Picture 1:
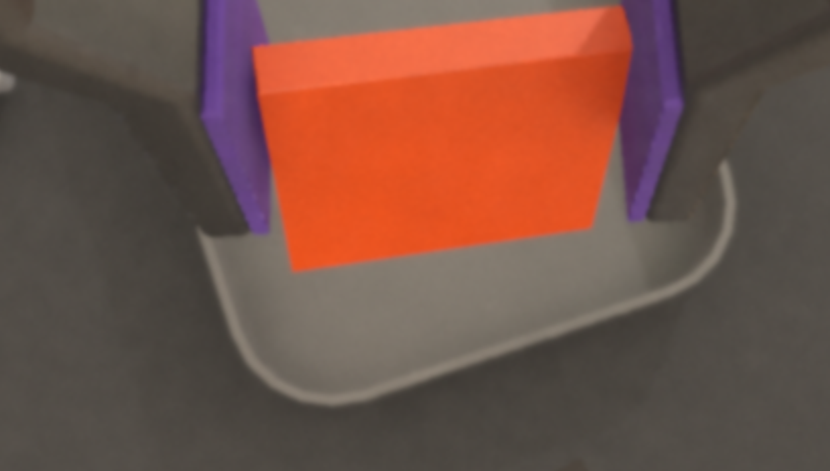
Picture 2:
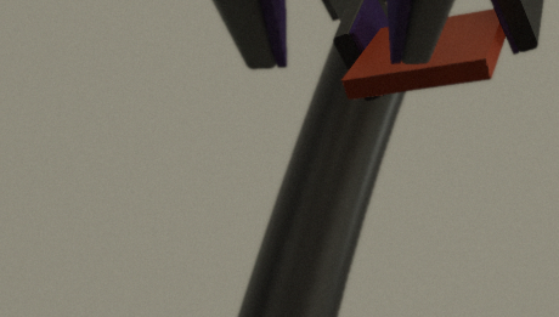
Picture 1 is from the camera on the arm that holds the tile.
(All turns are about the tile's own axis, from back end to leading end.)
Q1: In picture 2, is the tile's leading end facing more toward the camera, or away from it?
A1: Toward

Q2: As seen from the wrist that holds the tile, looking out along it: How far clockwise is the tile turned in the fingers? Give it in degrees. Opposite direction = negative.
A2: -8

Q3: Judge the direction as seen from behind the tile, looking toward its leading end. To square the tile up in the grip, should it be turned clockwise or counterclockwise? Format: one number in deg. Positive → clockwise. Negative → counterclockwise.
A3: 8
